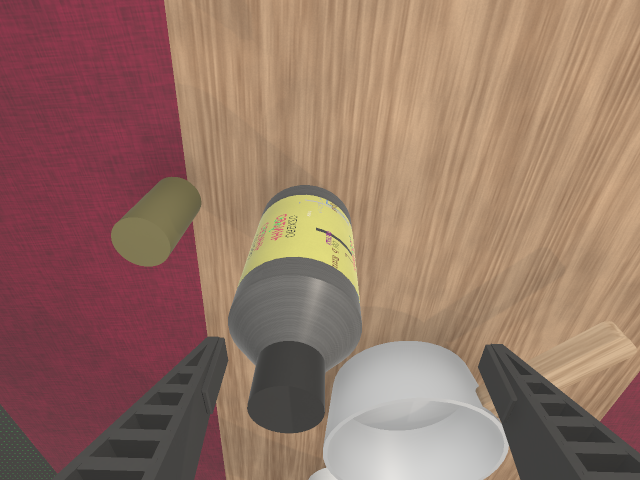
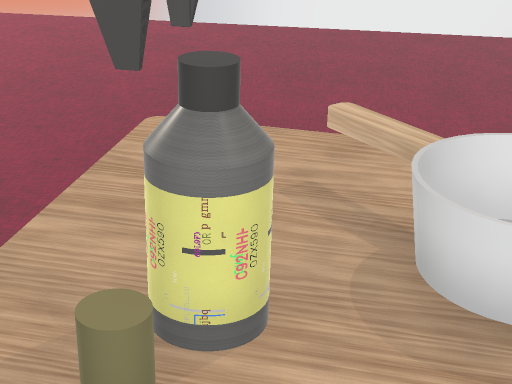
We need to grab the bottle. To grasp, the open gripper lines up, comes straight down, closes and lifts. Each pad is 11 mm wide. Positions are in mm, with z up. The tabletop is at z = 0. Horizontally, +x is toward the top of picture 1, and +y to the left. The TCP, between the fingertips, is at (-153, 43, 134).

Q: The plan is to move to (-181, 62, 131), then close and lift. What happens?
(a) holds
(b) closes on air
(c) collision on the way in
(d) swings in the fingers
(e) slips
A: a

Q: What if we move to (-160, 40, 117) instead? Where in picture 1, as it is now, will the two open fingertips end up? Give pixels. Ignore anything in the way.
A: (247, 325) and (468, 331)

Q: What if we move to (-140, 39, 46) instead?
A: (273, 196) and (433, 199)

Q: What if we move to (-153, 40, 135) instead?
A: (233, 350) and (489, 357)

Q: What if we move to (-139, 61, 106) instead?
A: (189, 261) and (410, 266)
